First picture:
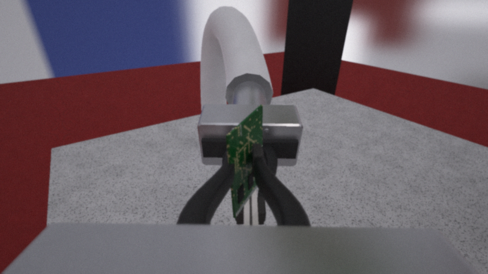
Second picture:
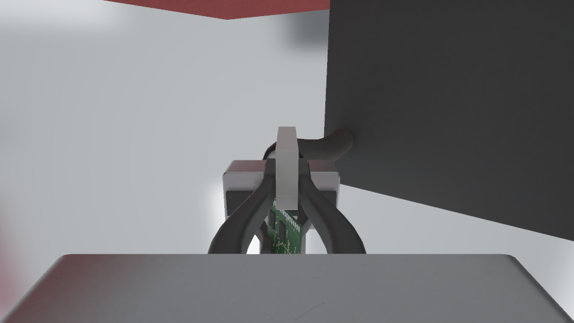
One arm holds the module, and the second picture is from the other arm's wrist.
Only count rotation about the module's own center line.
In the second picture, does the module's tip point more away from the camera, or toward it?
Toward
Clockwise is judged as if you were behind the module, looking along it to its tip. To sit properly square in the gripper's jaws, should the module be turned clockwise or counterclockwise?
Counterclockwise
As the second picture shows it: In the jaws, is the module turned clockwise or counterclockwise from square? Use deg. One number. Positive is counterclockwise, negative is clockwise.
29
